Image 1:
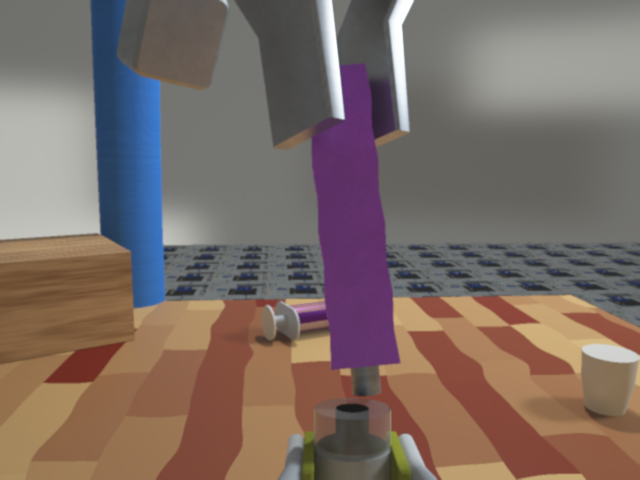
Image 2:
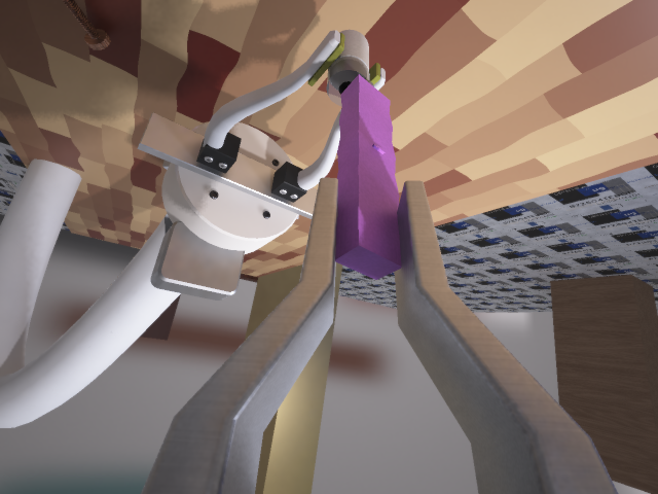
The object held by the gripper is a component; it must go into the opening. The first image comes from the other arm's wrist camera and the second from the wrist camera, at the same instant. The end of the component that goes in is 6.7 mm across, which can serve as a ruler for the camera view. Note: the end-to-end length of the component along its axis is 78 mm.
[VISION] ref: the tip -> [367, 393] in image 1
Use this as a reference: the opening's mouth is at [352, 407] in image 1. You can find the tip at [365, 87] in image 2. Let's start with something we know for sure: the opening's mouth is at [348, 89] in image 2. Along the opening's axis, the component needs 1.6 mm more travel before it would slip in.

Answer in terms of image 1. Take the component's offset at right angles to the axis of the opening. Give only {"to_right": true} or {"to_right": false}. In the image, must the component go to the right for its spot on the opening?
{"to_right": false}

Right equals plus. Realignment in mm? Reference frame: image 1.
-3 mm

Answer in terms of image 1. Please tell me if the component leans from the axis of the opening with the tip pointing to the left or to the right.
Right

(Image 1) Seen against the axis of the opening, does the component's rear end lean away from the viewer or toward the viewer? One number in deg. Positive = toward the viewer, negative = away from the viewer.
-6

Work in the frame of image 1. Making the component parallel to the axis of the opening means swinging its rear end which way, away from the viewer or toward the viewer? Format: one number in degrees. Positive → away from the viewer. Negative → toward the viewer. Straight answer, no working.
-6

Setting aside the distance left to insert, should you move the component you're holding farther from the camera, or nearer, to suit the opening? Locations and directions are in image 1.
Nearer

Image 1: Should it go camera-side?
Yes.
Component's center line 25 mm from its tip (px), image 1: [356, 286]
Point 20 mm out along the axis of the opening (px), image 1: [352, 317]
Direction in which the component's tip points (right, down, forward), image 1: [0.09, 0.99, -0.13]
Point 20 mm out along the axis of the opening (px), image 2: [346, 127]
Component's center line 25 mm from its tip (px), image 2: [366, 128]
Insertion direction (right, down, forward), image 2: [0.04, -0.89, 0.46]
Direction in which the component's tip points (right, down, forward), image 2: [0.04, -0.82, 0.58]
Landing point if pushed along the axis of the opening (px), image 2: [365, 85]
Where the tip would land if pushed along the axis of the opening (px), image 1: [367, 400]

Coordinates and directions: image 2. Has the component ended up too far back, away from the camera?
No

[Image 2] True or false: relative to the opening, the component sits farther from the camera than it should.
False

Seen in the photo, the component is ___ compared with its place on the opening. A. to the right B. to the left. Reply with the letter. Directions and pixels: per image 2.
A
